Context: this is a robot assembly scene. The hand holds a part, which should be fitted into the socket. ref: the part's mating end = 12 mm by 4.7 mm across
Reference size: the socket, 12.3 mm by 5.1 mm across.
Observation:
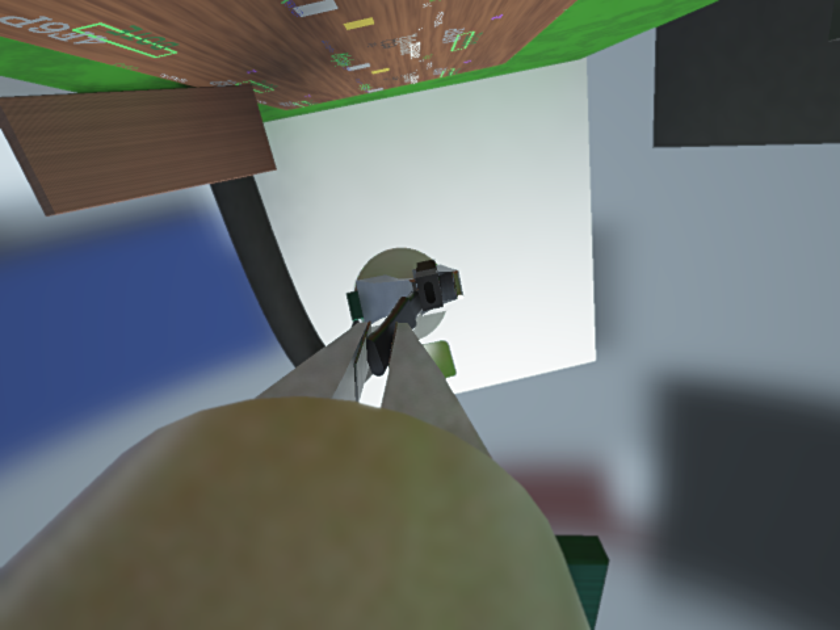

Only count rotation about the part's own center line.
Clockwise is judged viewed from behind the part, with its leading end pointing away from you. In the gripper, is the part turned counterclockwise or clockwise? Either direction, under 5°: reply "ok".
counterclockwise
